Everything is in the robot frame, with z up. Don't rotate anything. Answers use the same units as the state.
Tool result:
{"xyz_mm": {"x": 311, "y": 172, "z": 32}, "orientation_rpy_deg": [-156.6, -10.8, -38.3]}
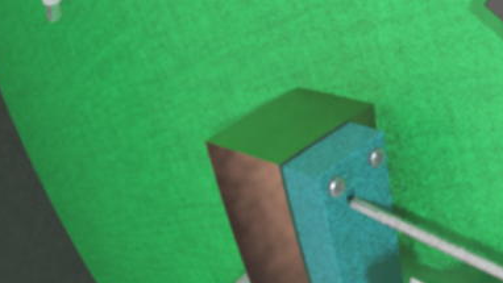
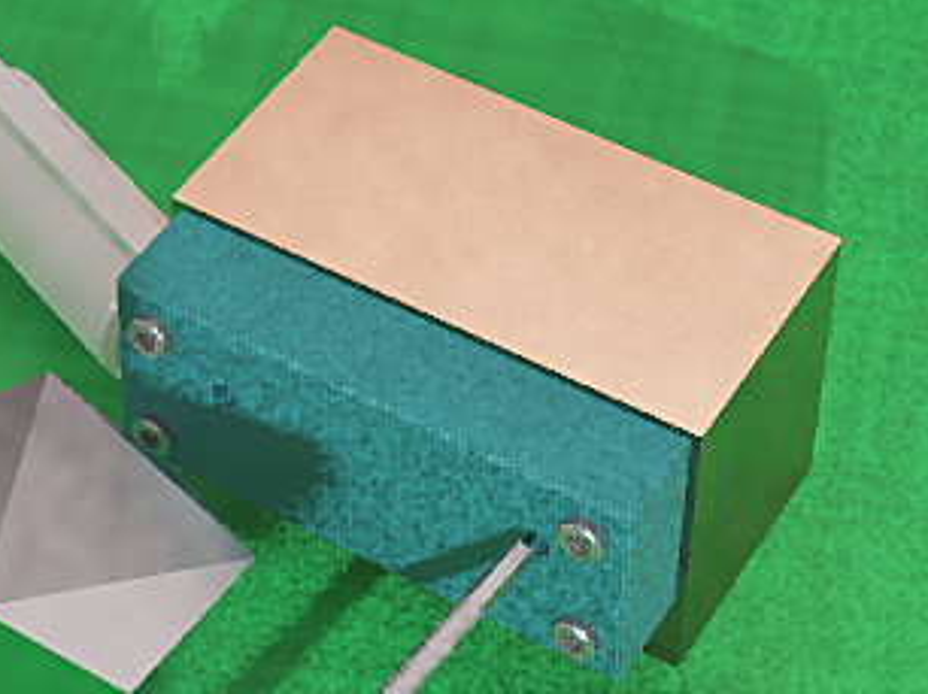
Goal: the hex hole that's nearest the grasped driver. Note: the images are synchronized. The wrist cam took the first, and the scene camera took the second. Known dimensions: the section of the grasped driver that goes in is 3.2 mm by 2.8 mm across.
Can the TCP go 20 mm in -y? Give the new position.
{"x": 311, "y": 152, "z": 32}
